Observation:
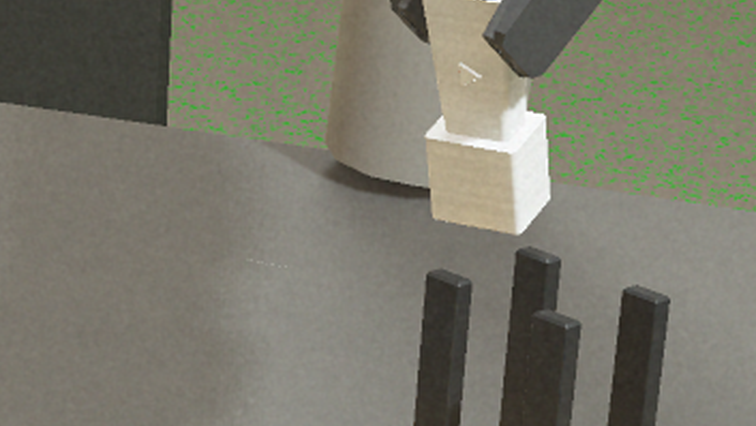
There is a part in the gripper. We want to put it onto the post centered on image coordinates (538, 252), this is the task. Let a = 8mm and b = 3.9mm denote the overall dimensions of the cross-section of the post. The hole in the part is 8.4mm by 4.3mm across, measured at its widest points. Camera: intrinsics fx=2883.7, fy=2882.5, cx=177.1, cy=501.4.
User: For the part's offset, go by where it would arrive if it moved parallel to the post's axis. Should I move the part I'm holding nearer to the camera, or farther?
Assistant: I should move it nearer.
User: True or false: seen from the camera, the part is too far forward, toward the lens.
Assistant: False
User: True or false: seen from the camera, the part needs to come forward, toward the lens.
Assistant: True
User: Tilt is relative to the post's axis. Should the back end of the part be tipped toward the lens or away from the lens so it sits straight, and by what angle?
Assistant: Away from the lens, 15.5°
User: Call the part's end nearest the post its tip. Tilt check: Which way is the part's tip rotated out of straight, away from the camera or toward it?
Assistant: The tip is rotated 15.5° away from the camera.
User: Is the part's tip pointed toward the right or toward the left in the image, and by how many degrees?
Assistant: Toward the right, 7.8°
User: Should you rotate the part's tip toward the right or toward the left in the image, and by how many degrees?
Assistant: Toward the left, 7.8°
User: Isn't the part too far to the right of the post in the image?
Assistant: No
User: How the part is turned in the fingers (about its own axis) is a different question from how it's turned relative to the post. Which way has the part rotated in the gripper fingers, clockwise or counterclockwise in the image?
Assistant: Counterclockwise
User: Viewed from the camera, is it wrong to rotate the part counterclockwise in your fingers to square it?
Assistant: Yes
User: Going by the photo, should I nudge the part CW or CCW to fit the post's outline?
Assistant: Nudge it 18.5° CW.
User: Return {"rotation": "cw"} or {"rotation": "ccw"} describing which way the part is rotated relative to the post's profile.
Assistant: {"rotation": "ccw"}
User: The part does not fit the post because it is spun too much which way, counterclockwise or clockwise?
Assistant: counterclockwise
